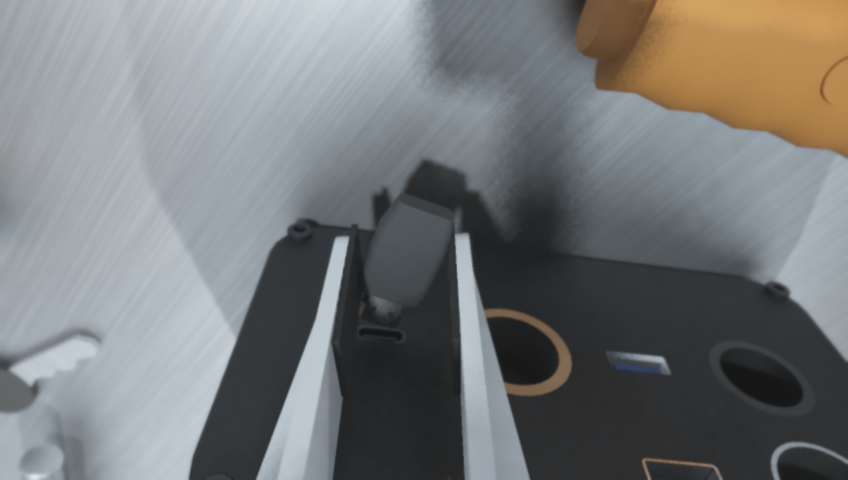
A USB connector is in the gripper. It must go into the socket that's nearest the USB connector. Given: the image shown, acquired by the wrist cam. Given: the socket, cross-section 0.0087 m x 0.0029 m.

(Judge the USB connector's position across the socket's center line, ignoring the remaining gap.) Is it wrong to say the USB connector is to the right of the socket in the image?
Yes
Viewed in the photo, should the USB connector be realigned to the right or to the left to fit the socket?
Right
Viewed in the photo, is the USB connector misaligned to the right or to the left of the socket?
Left
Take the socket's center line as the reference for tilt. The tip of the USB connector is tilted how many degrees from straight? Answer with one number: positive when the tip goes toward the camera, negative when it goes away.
+6.0°
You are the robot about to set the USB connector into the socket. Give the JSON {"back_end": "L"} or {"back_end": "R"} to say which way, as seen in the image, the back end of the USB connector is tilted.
{"back_end": "R"}
